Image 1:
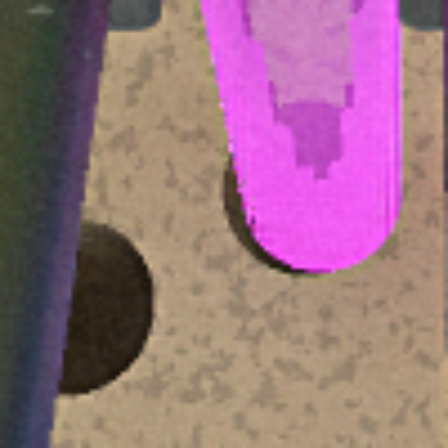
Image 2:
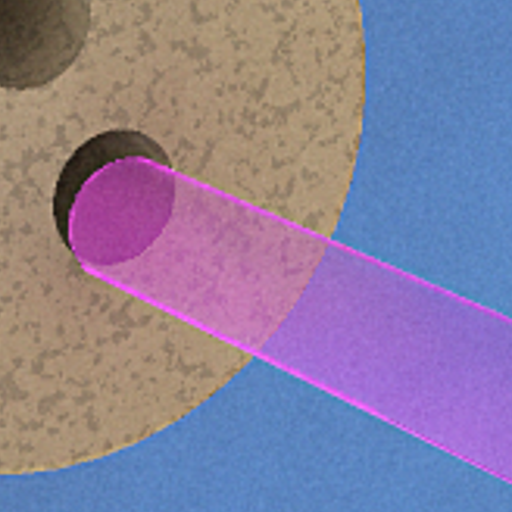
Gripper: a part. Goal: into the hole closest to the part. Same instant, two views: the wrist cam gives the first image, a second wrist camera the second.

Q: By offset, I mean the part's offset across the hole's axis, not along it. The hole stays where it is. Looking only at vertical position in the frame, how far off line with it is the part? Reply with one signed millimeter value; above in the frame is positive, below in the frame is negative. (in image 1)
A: -0.7 mm
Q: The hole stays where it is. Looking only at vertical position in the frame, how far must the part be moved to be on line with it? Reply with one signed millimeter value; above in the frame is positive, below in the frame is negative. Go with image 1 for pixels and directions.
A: +0.7 mm
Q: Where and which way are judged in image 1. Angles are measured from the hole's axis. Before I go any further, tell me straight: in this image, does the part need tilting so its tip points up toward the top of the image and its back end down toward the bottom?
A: Yes
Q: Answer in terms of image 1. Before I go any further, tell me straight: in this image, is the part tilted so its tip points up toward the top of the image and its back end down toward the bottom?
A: No
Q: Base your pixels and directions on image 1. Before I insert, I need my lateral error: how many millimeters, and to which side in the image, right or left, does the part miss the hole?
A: 1.1 mm, right
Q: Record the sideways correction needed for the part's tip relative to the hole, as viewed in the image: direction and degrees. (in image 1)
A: Right, 7.7°
